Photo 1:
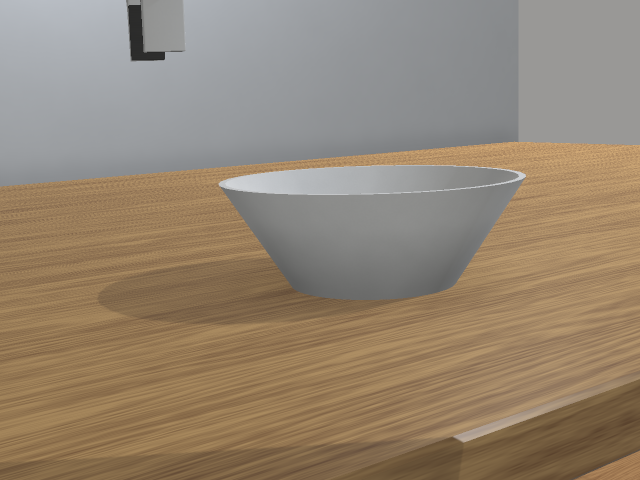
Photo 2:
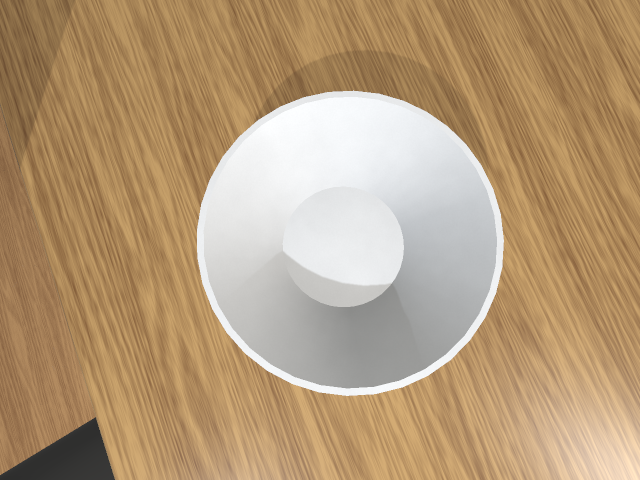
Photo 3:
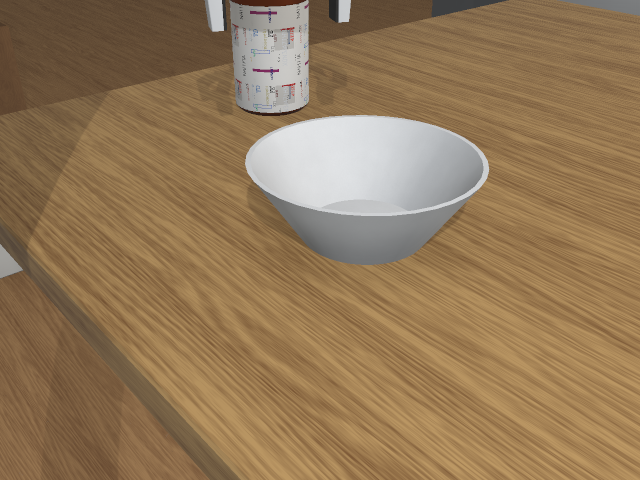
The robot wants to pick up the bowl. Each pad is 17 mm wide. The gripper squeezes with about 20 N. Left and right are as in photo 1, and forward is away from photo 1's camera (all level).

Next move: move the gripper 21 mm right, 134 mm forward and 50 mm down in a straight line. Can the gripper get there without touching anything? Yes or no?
Yes
